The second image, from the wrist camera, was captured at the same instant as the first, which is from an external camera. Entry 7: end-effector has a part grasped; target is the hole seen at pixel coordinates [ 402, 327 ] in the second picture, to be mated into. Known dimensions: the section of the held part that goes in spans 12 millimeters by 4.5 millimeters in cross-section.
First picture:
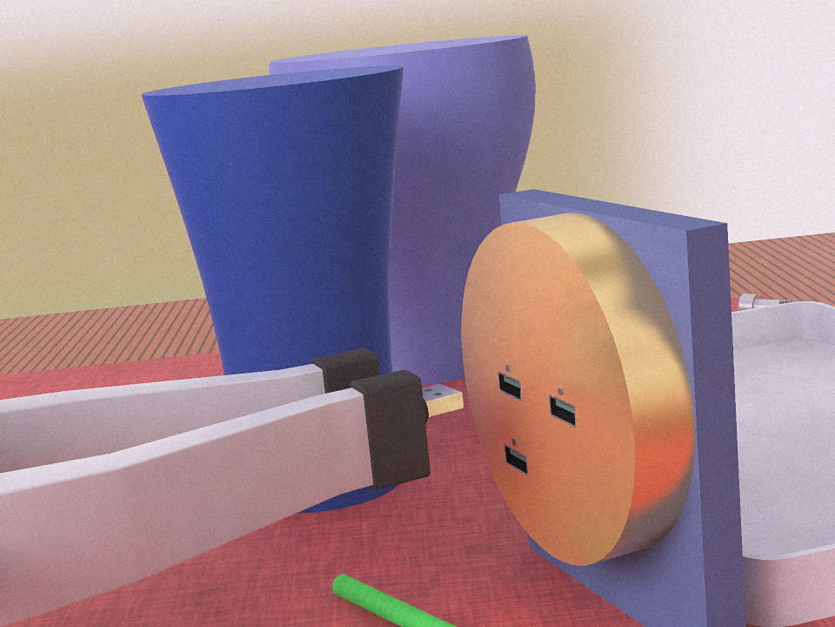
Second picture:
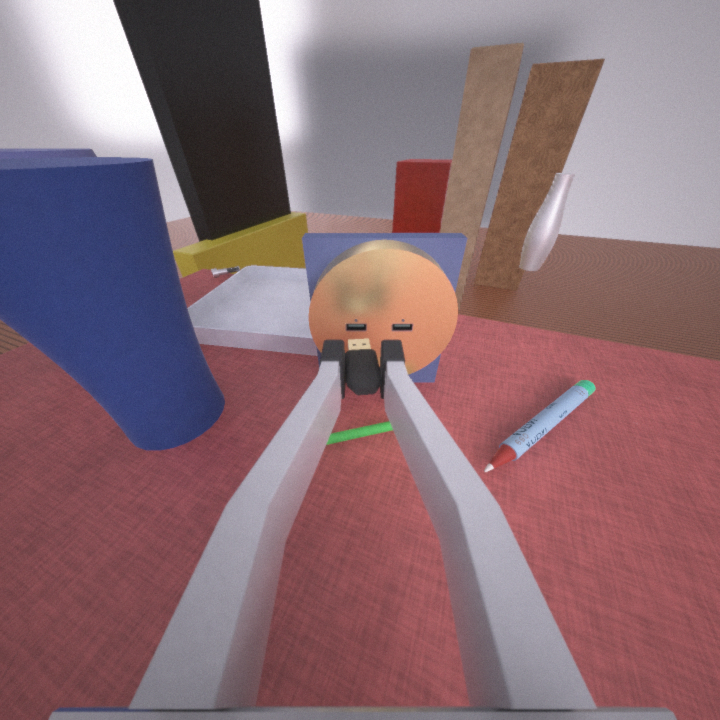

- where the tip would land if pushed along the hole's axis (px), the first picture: [512, 381]
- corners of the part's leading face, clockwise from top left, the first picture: [440, 383], [462, 392], [464, 408], [441, 398]
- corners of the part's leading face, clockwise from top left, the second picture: [347, 339], [368, 338], [368, 344], [348, 345]
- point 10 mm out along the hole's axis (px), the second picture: [404, 336]
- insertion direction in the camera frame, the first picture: [0.91, -0.18, 0.38]
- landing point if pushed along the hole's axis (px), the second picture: [358, 325]

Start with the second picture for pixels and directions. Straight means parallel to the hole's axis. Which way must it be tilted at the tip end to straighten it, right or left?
right
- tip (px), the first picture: [452, 395]
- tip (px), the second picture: [358, 342]

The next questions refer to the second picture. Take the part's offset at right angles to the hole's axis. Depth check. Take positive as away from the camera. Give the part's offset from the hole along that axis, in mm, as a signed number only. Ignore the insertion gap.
-5.0

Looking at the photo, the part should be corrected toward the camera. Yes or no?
No
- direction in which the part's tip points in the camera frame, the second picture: [-0.10, -0.63, 0.77]
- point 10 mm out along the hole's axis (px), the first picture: [528, 419]
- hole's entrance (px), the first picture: [562, 410]
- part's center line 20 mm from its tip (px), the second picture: [361, 363]

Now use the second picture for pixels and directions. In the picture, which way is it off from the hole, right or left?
left

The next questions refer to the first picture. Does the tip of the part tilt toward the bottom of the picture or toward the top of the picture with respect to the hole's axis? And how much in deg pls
2 deg up

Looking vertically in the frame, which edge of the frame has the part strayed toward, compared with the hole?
The top edge
